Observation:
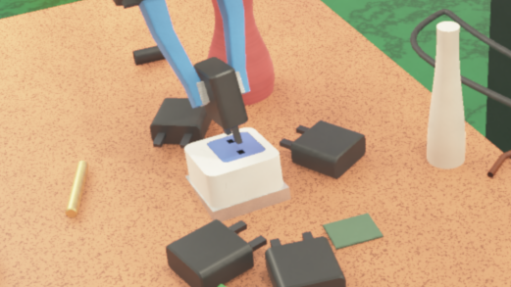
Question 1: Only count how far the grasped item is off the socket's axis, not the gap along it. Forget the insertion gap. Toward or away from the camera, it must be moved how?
Away from the camera

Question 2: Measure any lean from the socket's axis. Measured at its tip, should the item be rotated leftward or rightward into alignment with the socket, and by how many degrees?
Leftward, 6°

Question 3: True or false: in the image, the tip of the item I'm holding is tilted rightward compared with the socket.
True

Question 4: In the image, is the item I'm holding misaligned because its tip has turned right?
Yes
